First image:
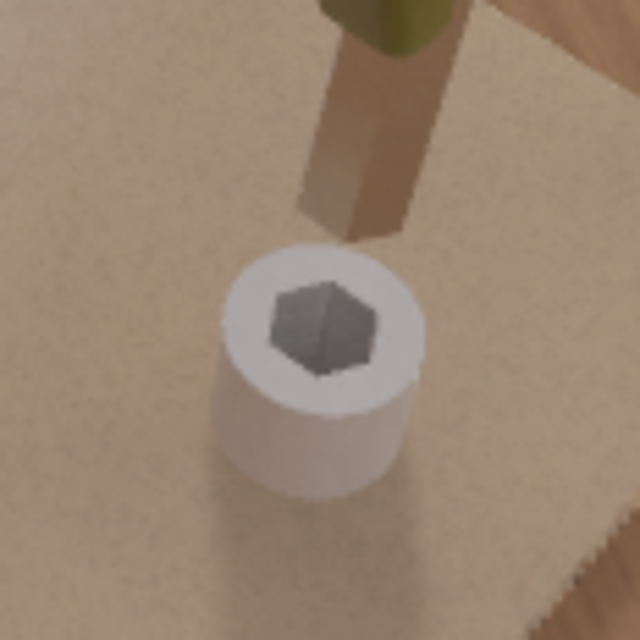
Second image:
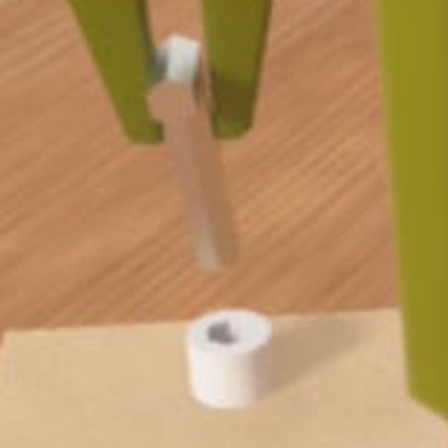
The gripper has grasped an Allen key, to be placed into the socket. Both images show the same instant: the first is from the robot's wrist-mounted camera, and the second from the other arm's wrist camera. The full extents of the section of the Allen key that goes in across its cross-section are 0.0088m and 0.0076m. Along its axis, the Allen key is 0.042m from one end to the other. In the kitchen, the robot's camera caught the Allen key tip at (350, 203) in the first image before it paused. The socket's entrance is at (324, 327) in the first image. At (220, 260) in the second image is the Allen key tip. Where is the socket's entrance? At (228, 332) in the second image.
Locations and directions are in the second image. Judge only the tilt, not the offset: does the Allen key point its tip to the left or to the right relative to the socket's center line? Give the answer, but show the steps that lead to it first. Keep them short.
Tip at (220, 260)
30 mm back along its center line: (186, 108)
If it were straight, that would be at (206, 106)
The difference has a component of 19.4 px to the left
At about 5.91 px/mm, that's 19.4 / 5.91 = 3.3 mm
Its top leans asin(3.3 / 30) = 6° that way, so its tip points to the right
Answer: Right

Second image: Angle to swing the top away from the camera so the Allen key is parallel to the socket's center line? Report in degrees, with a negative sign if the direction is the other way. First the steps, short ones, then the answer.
If it were straight, the Allen key would be seen about 60° from end-on
It's seen about 61° from end-on
Its top leans 61 - 60 = 1° further from the camera, so its tip points nearer to the camera
Answer: -1
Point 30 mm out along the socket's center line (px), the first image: (376, 69)
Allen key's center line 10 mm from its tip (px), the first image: (378, 105)
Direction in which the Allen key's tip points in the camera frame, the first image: [-0.13, 0.74, 0.66]
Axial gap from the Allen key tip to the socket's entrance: 15.2 mm
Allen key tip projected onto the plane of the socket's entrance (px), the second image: (227, 332)
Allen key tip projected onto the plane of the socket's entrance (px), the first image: (325, 327)

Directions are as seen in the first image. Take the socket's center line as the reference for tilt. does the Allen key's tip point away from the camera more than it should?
no

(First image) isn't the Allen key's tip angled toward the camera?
yes
